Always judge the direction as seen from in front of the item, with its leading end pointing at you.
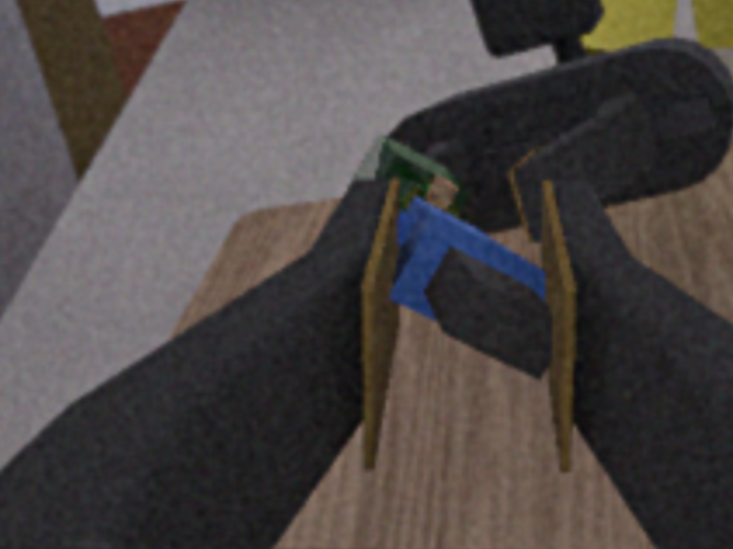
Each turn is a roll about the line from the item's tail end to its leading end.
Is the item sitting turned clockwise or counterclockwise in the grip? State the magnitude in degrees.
counterclockwise, 31 degrees

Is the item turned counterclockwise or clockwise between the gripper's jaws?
counterclockwise
